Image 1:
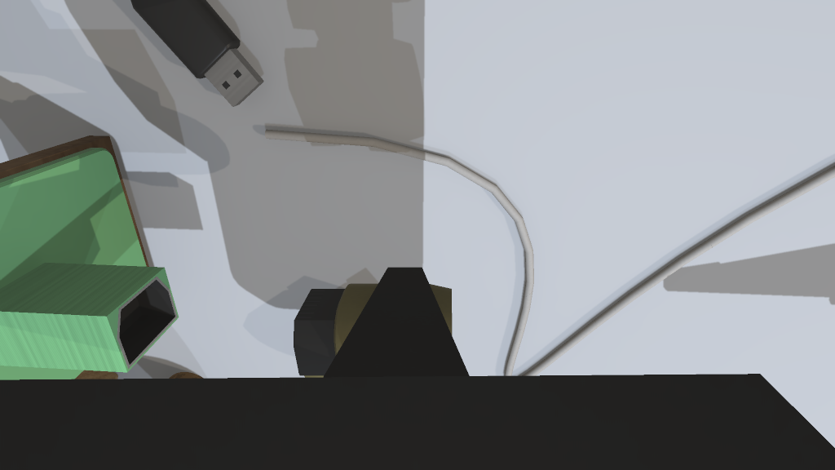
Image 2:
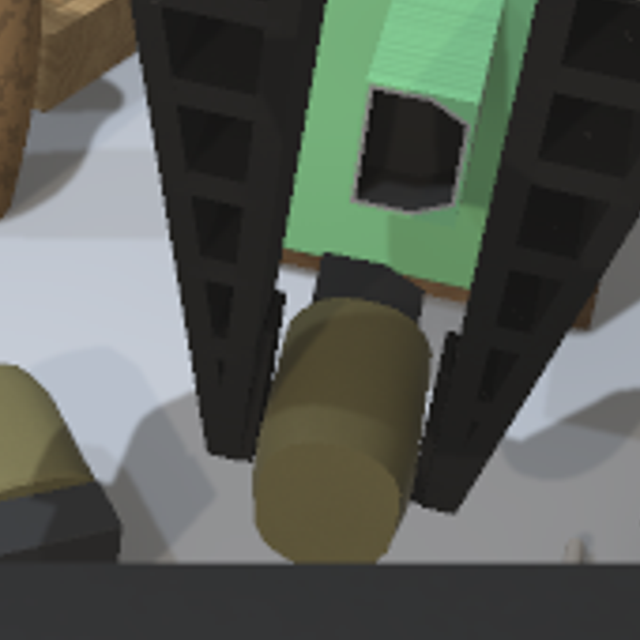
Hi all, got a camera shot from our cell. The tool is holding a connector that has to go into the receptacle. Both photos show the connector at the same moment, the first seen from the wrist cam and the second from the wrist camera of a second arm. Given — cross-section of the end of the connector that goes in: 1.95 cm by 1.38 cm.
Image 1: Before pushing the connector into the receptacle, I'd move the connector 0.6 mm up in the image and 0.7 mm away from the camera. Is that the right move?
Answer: Not yet. Tilt the connector's back end 2.2° down in the image, pivoting on its tip. Then make that move, and guide it straight in.
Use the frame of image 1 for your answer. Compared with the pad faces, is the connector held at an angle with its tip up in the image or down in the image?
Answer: down
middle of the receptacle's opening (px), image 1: (147, 316)
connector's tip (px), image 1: (306, 326)
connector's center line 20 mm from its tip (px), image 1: (385, 327)
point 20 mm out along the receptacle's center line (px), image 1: (222, 320)
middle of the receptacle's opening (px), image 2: (411, 155)
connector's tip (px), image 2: (364, 319)
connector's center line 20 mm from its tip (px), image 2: (344, 417)
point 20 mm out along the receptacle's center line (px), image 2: (390, 230)
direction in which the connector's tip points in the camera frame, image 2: [0.19, -0.50, 0.85]
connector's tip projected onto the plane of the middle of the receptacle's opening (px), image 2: (411, 150)
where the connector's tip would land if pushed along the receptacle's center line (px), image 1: (144, 319)
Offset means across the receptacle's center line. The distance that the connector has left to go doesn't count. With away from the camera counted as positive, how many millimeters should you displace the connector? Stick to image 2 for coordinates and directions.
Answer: 0.9 mm
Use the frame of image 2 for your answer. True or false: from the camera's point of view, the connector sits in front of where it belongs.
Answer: True
